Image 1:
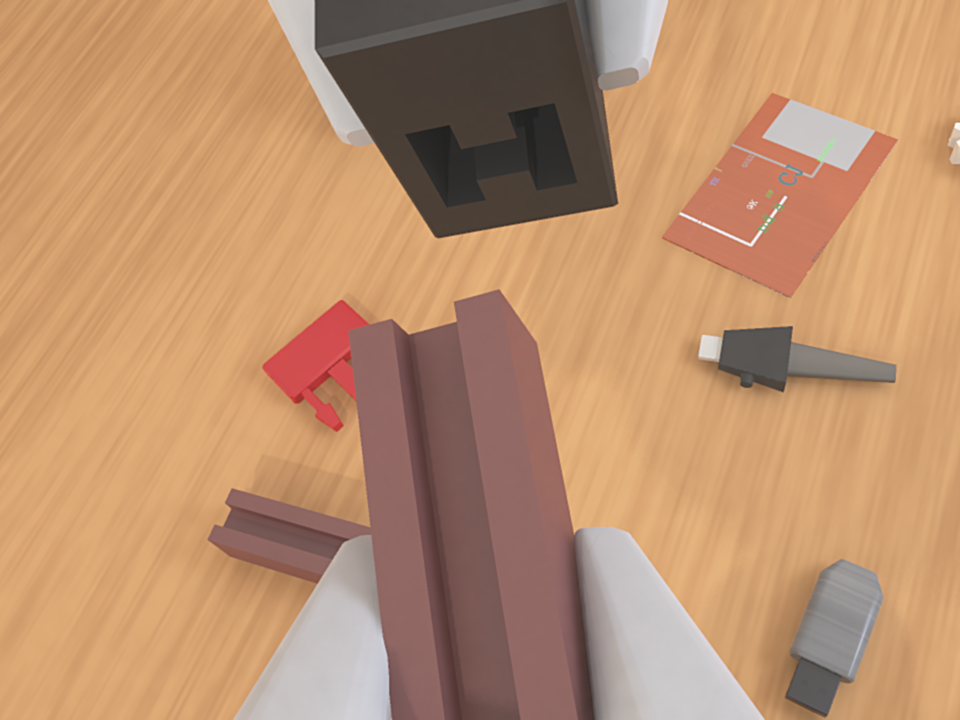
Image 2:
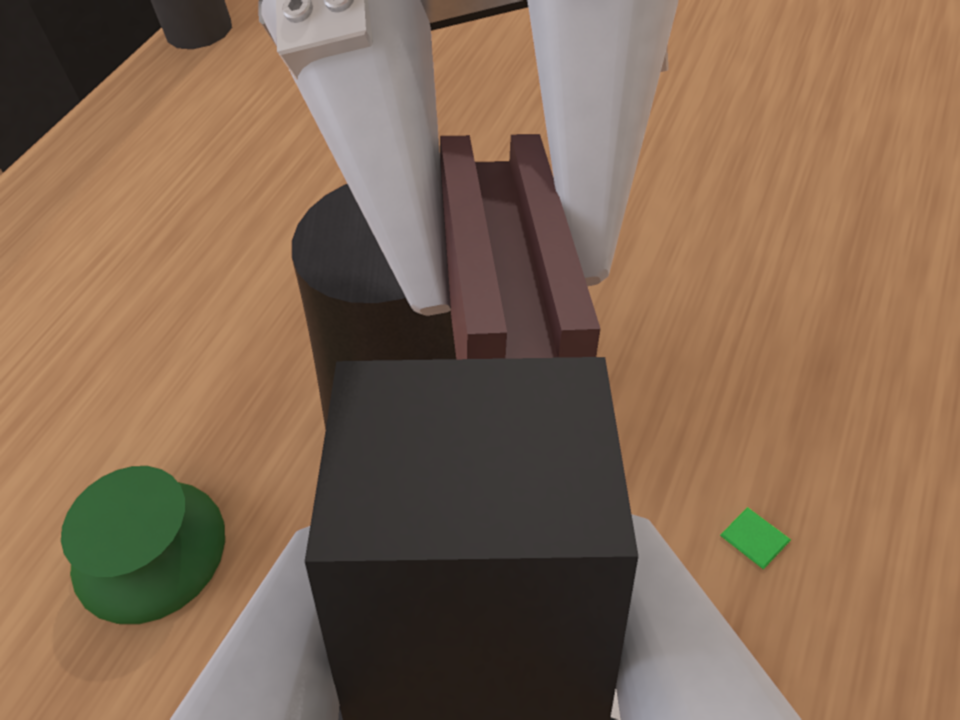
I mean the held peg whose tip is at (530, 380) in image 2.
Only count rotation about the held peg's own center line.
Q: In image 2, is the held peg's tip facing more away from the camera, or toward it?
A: toward
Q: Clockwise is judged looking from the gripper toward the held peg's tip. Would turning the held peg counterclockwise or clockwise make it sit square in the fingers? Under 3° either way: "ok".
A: clockwise
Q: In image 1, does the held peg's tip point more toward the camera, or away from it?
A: away
